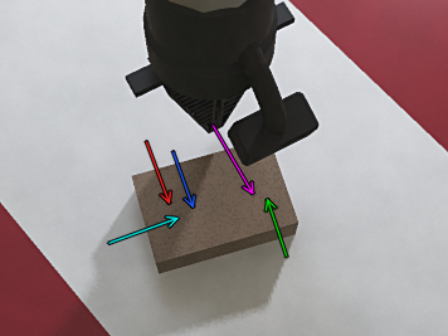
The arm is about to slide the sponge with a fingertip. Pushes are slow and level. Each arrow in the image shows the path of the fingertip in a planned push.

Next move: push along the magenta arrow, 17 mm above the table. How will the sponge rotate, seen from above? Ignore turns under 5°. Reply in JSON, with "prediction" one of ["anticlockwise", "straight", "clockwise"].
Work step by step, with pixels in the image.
The push goes from (212, 125) to (252, 193).
In the image, it goes mostly down.
The center of mass is at (214, 205).
The push's line passes right of the center of mass.
Pushing down, right of the center of mass, turns it clockwise.
Answer: {"prediction": "clockwise"}
